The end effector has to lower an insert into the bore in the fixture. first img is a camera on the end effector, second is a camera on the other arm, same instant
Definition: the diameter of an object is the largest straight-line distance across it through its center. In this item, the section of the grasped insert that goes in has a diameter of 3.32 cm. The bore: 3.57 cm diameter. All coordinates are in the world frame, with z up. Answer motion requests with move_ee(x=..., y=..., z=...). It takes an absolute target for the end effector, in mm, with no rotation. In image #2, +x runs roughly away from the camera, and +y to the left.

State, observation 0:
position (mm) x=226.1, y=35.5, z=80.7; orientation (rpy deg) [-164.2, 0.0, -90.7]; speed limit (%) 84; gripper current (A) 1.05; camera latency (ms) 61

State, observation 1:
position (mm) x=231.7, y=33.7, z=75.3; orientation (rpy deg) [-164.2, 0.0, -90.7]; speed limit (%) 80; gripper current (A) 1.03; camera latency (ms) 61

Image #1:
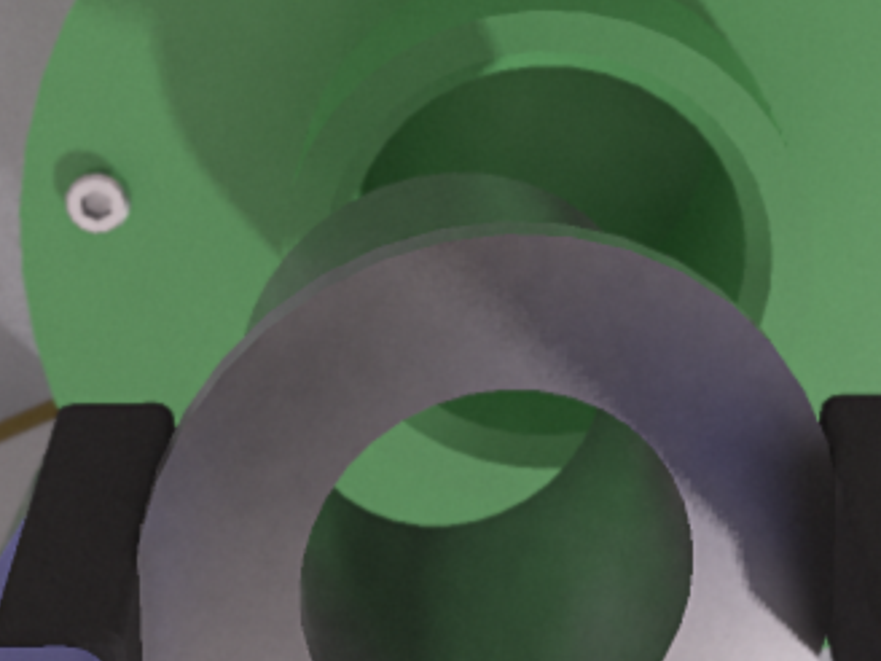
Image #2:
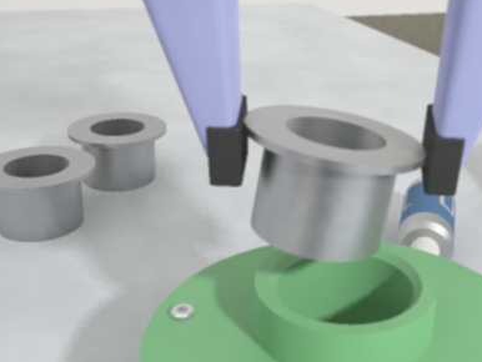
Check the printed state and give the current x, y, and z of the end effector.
x=231.7, y=33.7, z=75.3
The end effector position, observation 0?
x=226.1, y=35.5, z=80.7
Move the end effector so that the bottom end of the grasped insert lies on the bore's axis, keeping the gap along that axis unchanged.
move_ee(x=233.1, y=25.4, z=75.3)
